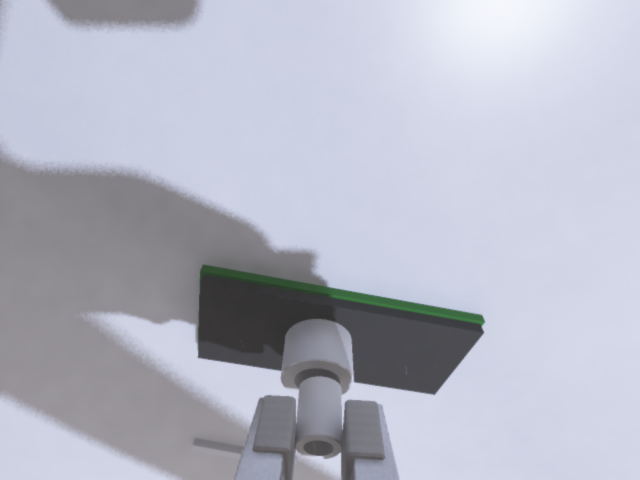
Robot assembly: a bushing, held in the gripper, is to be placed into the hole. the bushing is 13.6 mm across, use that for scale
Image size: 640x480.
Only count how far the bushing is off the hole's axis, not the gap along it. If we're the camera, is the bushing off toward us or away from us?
toward us

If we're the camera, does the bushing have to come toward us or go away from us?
away from us

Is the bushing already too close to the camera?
Yes

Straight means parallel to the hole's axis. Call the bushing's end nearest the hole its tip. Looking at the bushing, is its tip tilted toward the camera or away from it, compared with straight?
away

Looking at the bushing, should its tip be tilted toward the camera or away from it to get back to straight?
toward

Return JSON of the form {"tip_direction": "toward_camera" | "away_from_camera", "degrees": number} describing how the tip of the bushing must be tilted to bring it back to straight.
{"tip_direction": "toward_camera", "degrees": 3}

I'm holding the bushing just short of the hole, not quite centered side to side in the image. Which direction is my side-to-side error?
Rightward.

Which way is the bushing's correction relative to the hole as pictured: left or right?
Left
